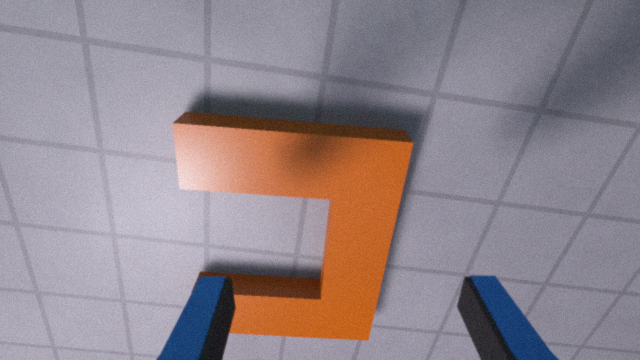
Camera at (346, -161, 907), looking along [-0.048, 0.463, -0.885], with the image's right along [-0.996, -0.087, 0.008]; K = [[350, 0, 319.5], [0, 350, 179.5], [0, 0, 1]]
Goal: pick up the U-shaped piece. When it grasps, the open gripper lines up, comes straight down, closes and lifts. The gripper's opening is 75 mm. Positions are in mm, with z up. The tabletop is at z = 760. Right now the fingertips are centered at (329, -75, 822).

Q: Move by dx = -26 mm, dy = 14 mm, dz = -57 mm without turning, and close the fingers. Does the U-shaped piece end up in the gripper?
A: Yes

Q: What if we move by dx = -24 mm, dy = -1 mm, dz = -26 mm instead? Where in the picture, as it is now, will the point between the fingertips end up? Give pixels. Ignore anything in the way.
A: (401, 244)

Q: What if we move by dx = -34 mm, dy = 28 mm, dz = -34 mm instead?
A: (408, 286)
